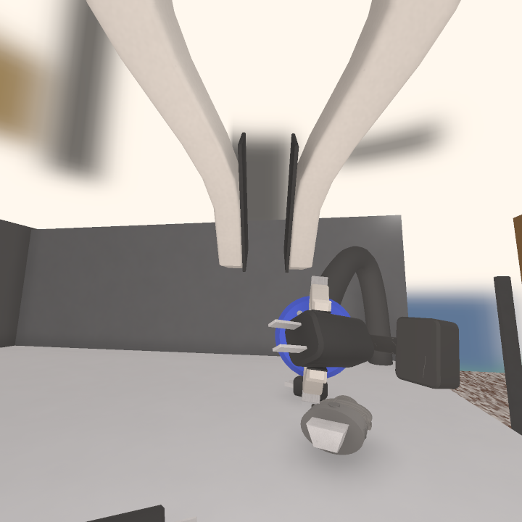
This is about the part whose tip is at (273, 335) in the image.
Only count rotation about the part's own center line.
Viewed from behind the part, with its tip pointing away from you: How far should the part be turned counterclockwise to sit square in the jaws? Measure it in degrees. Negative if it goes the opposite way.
26

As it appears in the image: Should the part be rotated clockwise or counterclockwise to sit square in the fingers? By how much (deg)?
Clockwise, 26°

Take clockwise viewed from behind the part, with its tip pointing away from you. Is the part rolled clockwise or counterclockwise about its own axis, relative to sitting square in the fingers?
Clockwise
